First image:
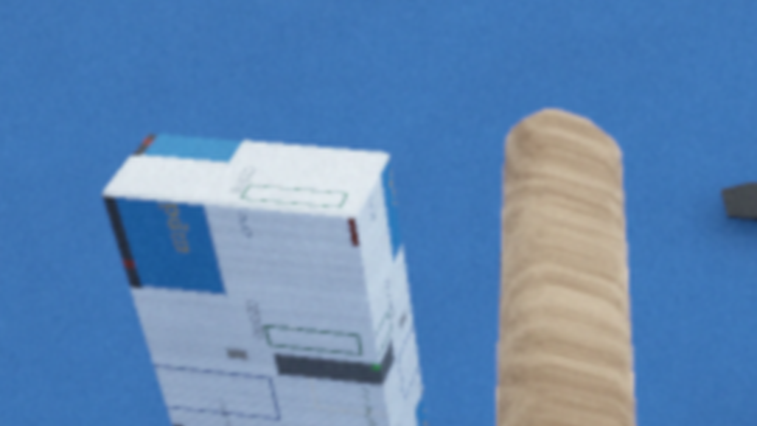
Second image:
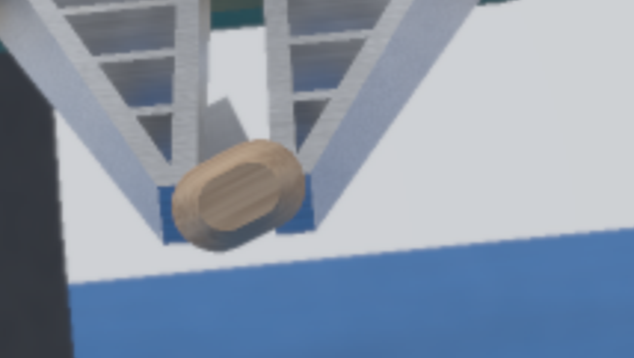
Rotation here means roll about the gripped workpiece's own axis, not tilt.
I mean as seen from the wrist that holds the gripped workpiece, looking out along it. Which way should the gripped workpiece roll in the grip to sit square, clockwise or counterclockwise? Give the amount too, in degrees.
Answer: 22 degrees counterclockwise
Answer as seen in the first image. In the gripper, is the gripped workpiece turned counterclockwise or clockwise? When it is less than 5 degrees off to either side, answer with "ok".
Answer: Clockwise
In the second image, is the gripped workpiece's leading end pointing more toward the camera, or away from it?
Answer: Toward
